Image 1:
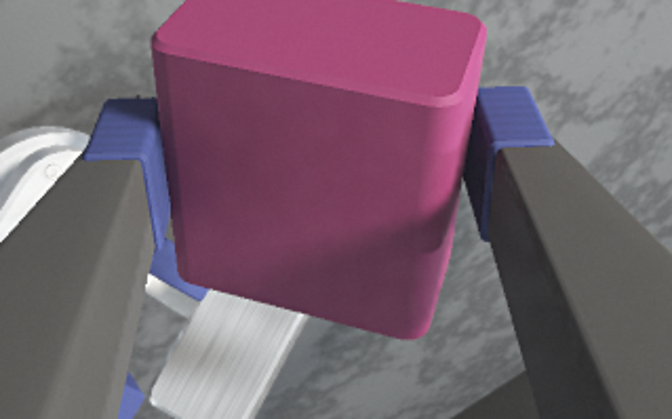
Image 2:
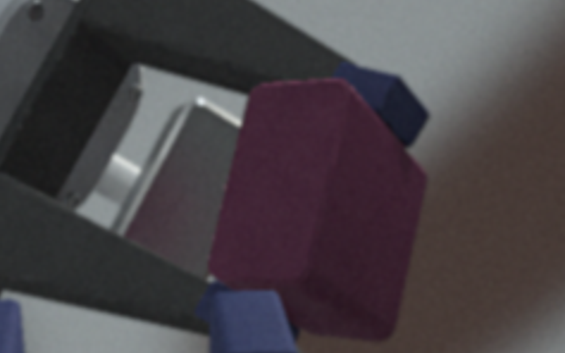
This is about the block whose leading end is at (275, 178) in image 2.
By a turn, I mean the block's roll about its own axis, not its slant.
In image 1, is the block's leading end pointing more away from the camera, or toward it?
Away

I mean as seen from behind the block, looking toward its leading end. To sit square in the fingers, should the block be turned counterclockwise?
Yes
